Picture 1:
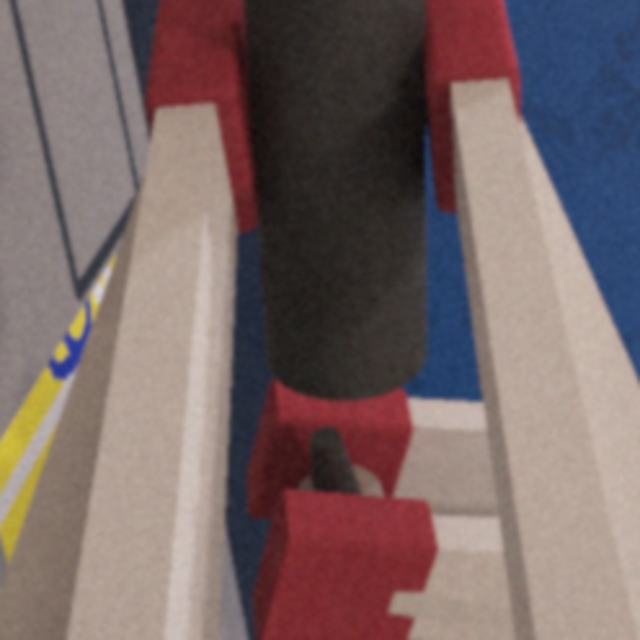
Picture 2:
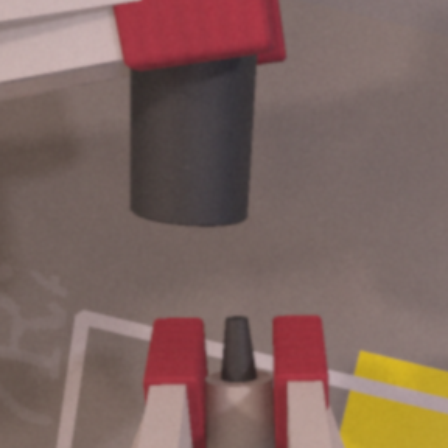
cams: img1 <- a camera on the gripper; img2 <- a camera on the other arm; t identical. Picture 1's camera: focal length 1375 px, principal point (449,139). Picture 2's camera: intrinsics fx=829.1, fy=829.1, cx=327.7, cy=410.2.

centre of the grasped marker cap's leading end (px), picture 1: (346,355)
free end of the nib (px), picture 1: (325,437)
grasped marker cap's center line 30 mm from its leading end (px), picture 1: (337,82)
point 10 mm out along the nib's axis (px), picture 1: (311,368)
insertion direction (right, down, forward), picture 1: [0.10, 0.85, 0.52]
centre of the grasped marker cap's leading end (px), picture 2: (189,214)
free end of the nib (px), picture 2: (236,318)
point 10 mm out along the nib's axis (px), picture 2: (234,250)
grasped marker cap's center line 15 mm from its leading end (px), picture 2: (193,100)
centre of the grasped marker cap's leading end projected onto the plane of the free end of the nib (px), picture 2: (195,324)
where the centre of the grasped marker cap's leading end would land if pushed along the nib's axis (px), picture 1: (367,467)
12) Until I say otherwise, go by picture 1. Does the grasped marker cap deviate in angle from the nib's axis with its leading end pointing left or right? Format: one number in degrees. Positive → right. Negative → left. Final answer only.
-7
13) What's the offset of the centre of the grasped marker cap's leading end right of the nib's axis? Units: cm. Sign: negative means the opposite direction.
0.39
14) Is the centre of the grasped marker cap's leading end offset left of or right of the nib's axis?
right
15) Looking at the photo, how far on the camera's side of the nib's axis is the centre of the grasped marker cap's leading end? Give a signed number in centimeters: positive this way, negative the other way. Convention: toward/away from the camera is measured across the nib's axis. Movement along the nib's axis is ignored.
0.60
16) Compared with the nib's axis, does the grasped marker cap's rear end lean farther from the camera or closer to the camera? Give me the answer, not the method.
farther
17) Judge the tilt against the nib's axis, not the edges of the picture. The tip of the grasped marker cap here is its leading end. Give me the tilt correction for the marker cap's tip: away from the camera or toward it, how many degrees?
Away from the camera, 5°
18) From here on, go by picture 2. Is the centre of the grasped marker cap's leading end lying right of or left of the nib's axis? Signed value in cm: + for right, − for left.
-0.61
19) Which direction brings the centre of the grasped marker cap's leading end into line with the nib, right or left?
right
